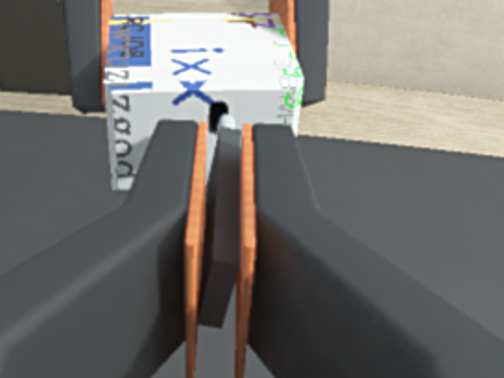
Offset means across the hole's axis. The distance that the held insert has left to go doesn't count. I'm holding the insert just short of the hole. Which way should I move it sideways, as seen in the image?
Left.
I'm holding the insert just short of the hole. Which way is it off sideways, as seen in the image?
Right.
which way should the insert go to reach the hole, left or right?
left
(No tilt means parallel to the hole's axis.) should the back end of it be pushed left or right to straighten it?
right
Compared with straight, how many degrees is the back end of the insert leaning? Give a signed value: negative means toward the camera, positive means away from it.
-9°
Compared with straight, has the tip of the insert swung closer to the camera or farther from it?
farther
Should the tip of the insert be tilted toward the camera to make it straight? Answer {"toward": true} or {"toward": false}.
{"toward": true}
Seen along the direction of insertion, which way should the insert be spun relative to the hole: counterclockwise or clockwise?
It should be spun counterclockwise.
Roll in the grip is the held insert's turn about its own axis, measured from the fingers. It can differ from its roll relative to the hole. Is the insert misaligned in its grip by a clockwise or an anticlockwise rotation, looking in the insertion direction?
Clockwise
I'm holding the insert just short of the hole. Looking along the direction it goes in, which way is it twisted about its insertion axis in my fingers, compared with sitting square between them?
Clockwise
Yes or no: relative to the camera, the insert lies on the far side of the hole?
No
